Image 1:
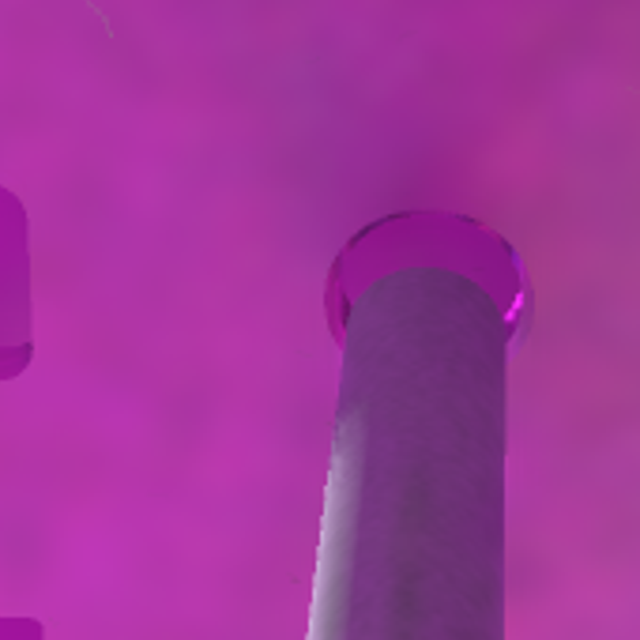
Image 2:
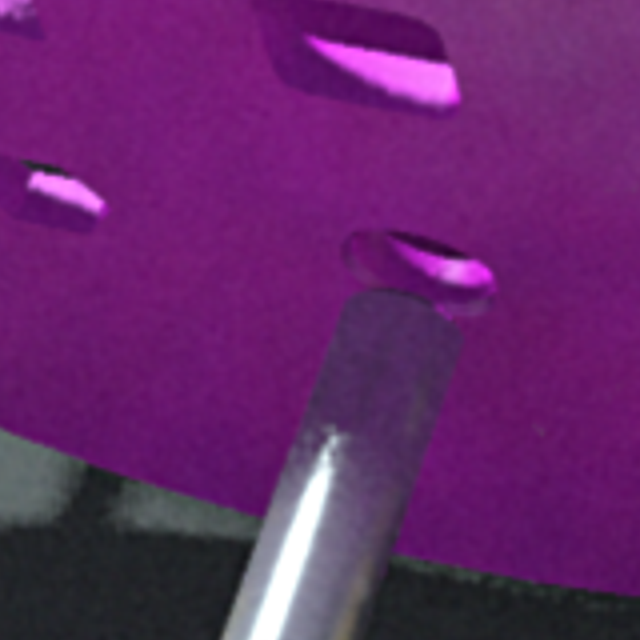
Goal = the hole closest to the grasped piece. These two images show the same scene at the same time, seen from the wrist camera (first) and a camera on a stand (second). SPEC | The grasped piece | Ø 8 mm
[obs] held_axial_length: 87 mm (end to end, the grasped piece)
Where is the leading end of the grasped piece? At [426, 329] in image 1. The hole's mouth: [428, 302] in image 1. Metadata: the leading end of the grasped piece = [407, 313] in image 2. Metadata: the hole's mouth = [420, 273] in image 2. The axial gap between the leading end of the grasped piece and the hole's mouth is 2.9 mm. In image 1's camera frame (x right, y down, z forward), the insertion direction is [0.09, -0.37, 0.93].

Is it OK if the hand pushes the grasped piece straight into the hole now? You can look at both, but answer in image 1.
Yes. It's lined up and straight, so guide it straight in.
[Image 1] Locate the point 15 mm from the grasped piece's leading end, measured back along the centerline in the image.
[415, 496]
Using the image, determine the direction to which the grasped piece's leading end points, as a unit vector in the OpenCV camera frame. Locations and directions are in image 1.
[0.09, -0.37, 0.92]
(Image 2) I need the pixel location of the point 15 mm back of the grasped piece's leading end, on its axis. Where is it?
[333, 525]
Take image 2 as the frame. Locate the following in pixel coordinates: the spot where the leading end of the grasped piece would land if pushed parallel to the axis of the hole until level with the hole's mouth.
[421, 273]
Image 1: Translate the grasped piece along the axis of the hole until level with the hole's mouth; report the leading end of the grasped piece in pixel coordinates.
[428, 301]
